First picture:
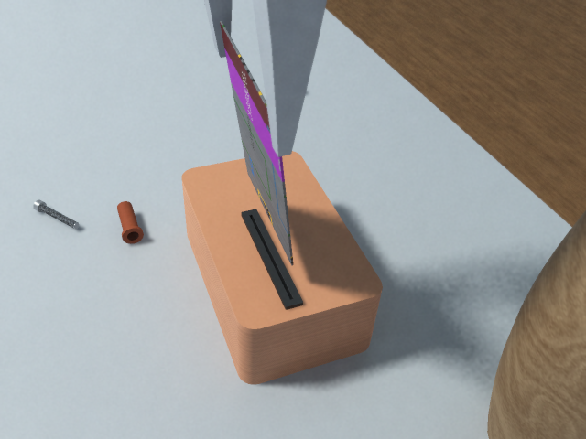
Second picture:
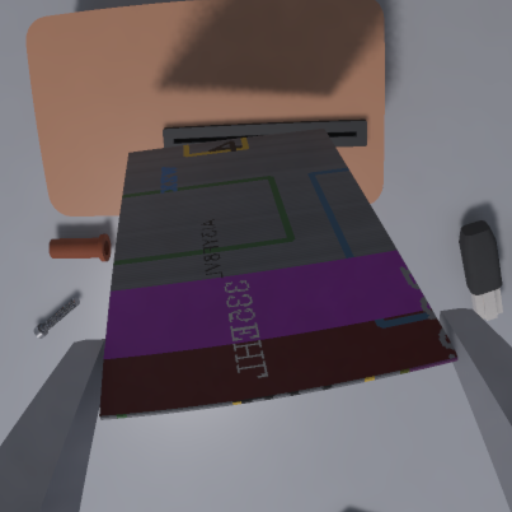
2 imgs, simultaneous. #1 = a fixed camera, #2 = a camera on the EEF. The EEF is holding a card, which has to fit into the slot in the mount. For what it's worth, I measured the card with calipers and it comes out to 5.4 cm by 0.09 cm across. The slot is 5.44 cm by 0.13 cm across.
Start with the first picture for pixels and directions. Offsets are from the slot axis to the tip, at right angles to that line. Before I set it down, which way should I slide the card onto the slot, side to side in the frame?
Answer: Right
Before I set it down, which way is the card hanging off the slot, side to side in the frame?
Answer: Left
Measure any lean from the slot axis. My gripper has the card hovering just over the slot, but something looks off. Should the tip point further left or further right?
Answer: Further left.
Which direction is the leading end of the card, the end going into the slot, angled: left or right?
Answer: right
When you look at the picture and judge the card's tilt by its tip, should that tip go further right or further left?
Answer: The tip should go further left.
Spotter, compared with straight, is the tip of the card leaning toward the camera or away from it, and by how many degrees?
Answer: Away from the camera, 13°
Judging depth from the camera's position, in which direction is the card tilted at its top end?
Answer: Toward the camera's position
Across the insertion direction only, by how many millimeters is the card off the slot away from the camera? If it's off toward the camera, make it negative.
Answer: +10 mm
